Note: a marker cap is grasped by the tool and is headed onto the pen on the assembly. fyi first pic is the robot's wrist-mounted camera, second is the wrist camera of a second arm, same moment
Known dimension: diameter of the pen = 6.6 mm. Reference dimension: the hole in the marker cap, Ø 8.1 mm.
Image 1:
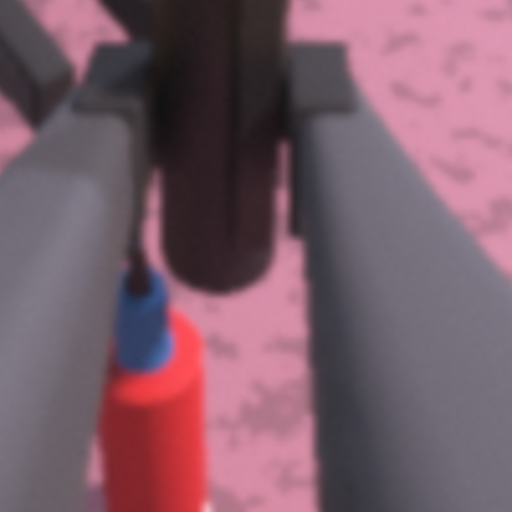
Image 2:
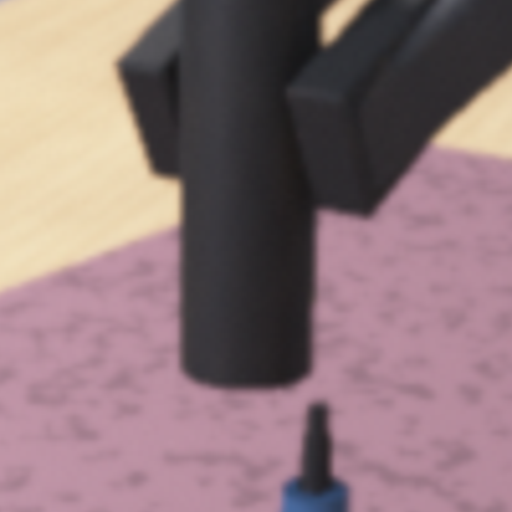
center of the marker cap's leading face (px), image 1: (218, 248)
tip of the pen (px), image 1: (135, 241)
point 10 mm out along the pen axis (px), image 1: (130, 177)
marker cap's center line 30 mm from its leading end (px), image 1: (220, 44)
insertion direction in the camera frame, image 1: [0.00, 0.74, 0.67]
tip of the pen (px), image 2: (318, 406)
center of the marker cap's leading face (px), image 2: (246, 371)
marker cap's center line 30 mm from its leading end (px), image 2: (252, 20)
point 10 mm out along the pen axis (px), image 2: (321, 294)
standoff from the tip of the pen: 0.8 mm
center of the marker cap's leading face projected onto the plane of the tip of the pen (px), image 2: (246, 379)
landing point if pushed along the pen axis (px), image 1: (218, 253)

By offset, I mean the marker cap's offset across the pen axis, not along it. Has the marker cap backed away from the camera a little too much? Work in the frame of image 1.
No

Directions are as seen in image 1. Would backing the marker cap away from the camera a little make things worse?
No

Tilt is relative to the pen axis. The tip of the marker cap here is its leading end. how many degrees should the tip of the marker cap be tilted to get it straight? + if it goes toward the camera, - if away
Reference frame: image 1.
+2°

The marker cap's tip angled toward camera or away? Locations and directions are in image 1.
away

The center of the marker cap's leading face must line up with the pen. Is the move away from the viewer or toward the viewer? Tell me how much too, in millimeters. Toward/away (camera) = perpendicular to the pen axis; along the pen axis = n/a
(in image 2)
toward, 6.0 mm

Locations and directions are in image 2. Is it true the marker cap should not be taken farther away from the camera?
Yes

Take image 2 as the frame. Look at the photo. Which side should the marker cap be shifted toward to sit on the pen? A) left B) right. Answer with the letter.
B

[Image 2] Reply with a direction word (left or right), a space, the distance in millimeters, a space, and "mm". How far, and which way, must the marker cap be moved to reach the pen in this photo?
right 6.3 mm
